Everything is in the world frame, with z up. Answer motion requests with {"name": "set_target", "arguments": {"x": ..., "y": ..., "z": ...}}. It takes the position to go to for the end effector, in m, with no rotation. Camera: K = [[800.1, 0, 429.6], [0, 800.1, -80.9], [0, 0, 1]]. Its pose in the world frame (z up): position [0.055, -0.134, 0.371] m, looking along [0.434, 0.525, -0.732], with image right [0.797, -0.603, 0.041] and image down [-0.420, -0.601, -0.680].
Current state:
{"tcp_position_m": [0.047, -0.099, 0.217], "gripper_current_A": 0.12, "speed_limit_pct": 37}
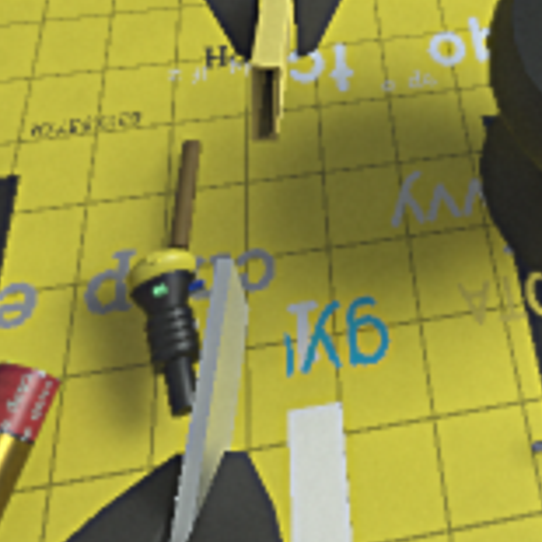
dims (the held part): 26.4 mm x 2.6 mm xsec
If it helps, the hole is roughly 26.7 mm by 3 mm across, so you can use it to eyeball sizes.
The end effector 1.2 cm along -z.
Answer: {"name": "set_target", "arguments": {"x": 0.047, "y": -0.099, "z": 0.205}}
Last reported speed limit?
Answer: 37%
